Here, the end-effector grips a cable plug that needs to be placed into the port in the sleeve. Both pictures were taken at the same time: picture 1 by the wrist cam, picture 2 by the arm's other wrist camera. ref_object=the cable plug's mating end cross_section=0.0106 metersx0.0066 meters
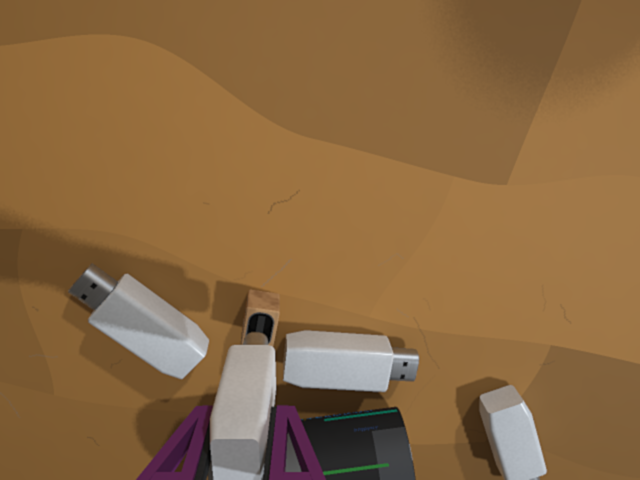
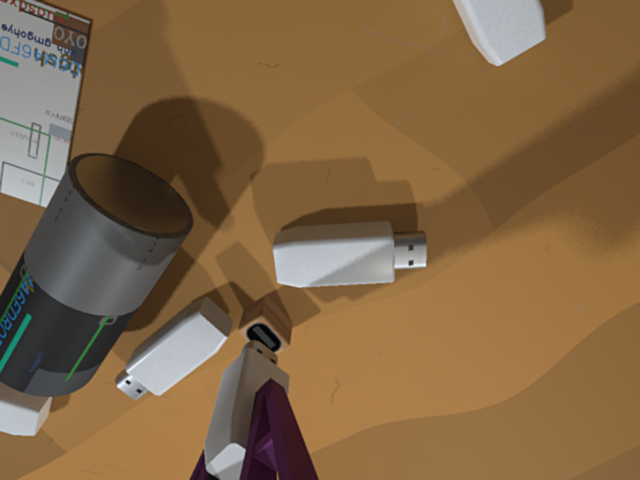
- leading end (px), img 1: (256, 348)
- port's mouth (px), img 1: (259, 330)
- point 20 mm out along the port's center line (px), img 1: (257, 369)
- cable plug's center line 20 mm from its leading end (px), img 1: (248, 393)
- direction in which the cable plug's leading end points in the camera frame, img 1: [0.00, -0.38, 0.92]
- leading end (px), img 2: (260, 354)
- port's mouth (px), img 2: (263, 338)
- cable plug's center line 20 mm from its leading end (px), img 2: (252, 401)
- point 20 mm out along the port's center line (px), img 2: (254, 383)
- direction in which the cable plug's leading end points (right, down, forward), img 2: [0.00, -0.38, 0.92]
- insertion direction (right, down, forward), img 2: [0.04, -0.43, 0.90]
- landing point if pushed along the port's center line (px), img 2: (263, 336)
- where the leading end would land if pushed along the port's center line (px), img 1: (257, 331)

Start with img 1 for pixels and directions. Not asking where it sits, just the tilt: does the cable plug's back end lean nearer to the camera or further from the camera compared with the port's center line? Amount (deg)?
1° further

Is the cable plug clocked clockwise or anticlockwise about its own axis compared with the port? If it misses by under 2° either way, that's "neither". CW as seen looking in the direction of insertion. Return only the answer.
anticlockwise

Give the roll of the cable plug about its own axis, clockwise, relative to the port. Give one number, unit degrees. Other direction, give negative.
-11

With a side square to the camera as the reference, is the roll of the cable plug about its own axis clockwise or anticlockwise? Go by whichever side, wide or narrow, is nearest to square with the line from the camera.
anticlockwise

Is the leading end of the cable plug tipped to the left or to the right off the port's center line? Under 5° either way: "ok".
ok

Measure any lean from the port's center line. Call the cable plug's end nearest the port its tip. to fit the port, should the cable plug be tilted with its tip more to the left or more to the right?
left

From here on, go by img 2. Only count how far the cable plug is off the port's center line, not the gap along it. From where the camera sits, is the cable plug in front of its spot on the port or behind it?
in front

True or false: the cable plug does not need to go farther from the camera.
False
